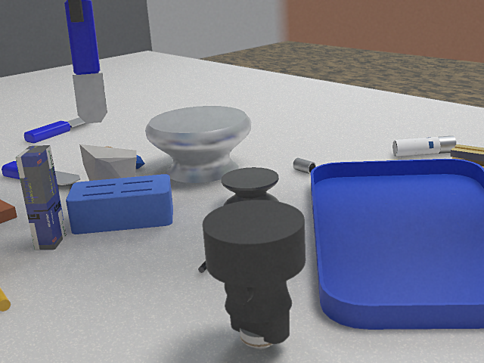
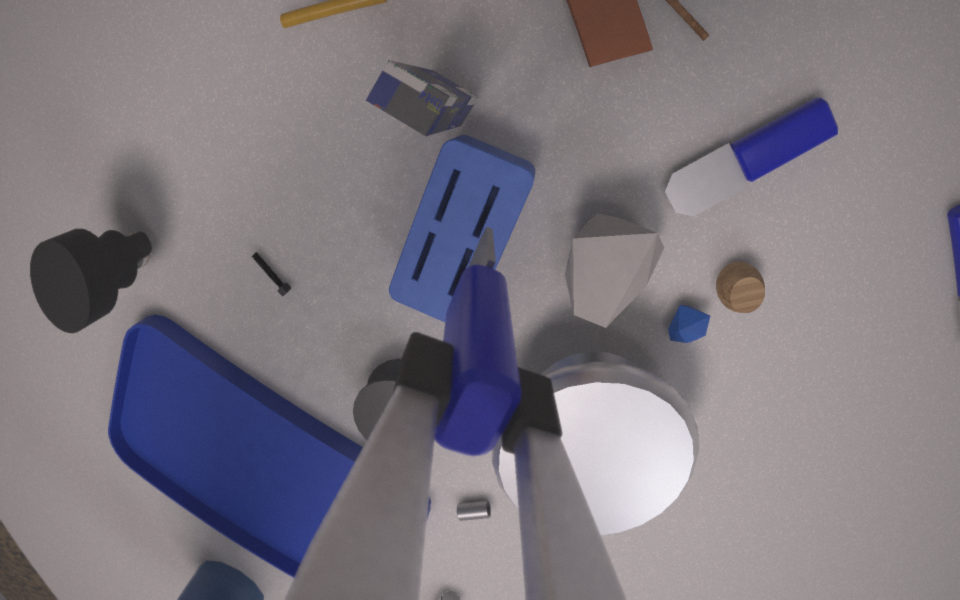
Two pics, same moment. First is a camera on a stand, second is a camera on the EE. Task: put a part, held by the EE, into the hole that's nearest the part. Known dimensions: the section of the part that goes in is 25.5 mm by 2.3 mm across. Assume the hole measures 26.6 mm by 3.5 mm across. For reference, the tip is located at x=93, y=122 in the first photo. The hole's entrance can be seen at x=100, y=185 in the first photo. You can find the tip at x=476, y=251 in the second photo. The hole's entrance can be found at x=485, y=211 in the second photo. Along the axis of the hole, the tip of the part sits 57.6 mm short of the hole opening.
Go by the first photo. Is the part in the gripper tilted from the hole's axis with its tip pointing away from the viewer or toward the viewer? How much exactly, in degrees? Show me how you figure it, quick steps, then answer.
If it were straight, the part would be seen about 75° from end-on
It's seen about 83° from end-on
Its tail end leans 83 - 75 = 8° away from the viewer, so its tip points toward the viewer
Answer: toward, 8 degrees
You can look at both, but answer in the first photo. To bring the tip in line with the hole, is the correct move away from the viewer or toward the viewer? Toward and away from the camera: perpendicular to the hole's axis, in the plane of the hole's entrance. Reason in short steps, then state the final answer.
The first photo: tip at x=93, y=122, hole at x=100, y=185
The second photo: tip at x=476, y=251, hole at x=485, y=211
Let g be the gap along the axis, d the offset away from the first photo's camera, and s the offset to the right in the first photo
s ≈ 2.6 mm
In the first photo it looks 55.3 mm out along the axis: 0.94 g + 0.35 d = 55.3
In the second photo it looks 4.5 mm across the axis (right is positive): 0.95 d + 0.3 s = 4.5
Solving: g = 57.4 mm, d = 3.9 mm
Answer: toward
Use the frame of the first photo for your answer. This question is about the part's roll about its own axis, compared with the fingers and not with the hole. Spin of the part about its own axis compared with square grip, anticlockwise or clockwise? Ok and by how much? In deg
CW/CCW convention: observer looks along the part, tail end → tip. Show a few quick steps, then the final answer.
Across its tip, its midline runs from x=86, y=123 to x=101, y=122
Square in the fingers, that would run from x=86, y=123 to x=101, y=122
So it's rolled about 0°
Answer: 0 degrees
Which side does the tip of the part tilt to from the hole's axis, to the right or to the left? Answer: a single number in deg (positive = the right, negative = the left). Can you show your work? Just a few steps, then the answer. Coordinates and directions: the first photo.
Tip at x=93, y=122
50 mm back along its center line: x=86, y=65
If it were straight, that would be at x=85, y=66
The difference has a component of 1.5 px to the right
At about 1.2 px/mm, that's 1.5 / 1.2 = 1.2 mm
Its tail end leans asin(1.2 / 50) = 1° that way, so its tip points to the left
Answer: -1
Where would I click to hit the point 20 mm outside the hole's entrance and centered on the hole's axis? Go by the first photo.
x=97, y=164
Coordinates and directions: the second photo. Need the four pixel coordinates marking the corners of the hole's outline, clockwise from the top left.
x=493, y=185, x=499, y=188, x=478, y=237, x=472, y=235
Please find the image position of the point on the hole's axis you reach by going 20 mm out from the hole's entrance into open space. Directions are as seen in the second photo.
x=480, y=220
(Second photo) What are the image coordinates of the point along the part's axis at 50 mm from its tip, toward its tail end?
x=476, y=307
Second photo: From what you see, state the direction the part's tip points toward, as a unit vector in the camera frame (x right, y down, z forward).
[0.00, -0.41, 0.91]
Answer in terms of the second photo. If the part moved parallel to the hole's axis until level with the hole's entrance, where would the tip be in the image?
x=492, y=218
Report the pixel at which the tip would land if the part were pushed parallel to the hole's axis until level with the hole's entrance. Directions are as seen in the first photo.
x=103, y=183
